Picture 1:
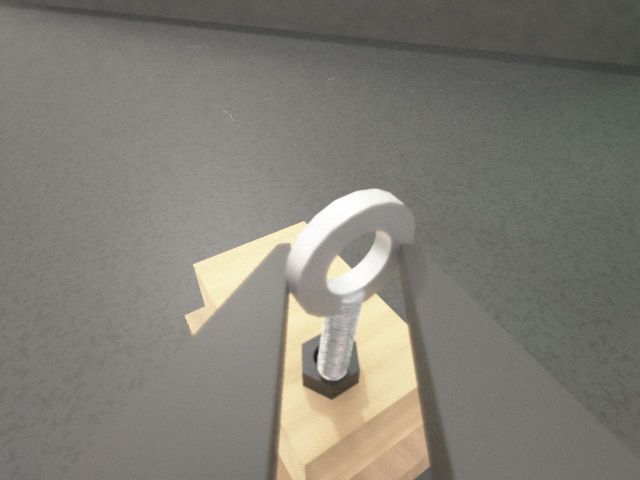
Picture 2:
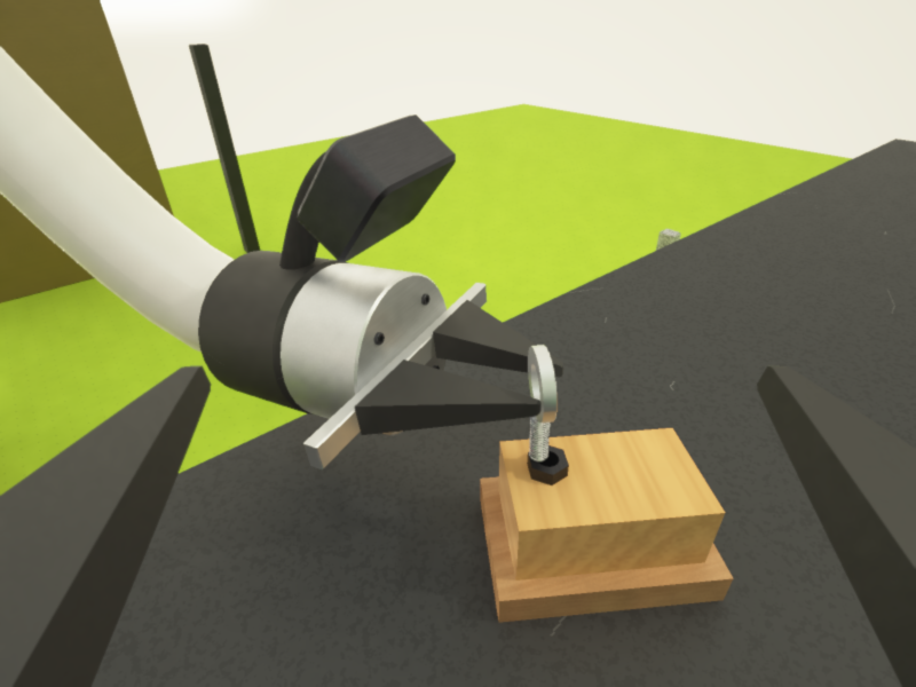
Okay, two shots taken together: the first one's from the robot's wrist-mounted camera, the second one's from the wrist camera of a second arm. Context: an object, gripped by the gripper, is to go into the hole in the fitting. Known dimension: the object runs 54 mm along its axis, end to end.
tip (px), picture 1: (332, 367)
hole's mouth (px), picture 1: (329, 356)
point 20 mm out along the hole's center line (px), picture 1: (330, 308)
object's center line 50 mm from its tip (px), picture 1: (360, 215)
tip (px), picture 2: (538, 454)
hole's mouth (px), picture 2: (548, 458)
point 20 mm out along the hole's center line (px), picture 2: (551, 422)
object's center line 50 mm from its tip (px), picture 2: (542, 363)
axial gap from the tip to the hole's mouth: 1.3 mm
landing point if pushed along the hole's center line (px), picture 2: (538, 456)
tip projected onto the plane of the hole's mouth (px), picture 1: (332, 369)
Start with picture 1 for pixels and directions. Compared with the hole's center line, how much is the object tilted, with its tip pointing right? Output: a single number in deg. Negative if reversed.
-5
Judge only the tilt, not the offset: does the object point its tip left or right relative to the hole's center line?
left
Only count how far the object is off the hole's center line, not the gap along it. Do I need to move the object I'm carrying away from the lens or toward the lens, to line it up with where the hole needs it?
I need to move it away from the lens.
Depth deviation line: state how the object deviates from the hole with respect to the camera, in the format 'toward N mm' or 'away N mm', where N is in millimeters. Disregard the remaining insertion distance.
toward 4.0 mm
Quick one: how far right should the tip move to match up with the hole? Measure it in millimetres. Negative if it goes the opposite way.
-0.6
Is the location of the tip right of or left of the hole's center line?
right
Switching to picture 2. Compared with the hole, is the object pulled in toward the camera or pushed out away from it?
Pushed out
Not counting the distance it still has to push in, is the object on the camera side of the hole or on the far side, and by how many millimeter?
On the far side, 0.6 mm.
